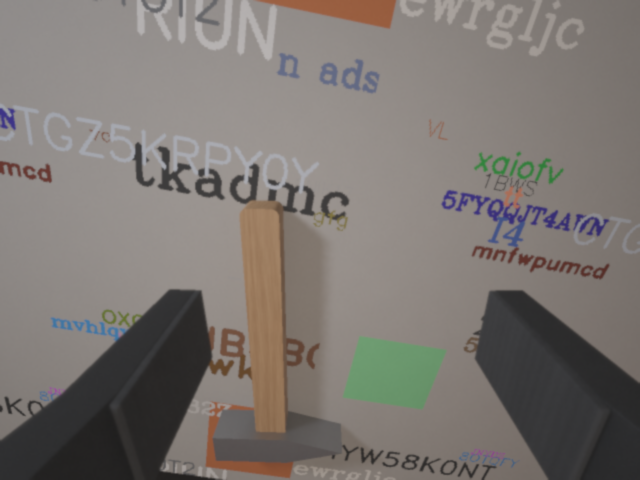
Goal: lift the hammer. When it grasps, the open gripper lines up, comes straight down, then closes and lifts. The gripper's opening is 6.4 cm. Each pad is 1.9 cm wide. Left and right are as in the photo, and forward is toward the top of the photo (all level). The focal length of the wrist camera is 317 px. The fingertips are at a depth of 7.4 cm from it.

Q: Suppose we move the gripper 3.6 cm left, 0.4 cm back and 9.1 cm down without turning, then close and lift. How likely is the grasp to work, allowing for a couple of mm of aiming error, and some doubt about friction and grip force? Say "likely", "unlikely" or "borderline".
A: unlikely
